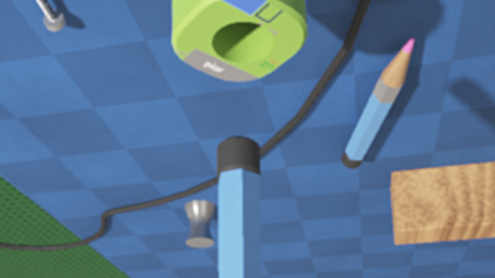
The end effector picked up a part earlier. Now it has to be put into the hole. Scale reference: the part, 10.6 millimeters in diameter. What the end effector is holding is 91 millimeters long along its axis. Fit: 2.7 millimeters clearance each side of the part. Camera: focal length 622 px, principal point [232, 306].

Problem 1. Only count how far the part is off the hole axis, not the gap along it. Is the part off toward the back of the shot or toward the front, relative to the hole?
Toward the back

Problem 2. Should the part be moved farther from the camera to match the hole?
No

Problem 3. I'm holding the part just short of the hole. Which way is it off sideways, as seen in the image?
Left.
